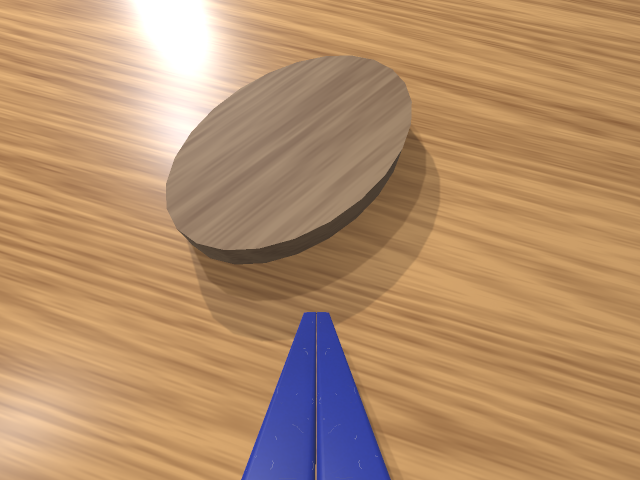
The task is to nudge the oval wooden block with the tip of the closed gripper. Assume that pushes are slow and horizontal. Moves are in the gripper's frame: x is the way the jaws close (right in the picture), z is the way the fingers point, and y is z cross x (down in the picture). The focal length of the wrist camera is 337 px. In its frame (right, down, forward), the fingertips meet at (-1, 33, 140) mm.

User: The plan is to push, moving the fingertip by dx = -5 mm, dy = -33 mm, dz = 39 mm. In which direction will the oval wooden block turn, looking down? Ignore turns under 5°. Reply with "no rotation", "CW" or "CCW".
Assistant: no rotation
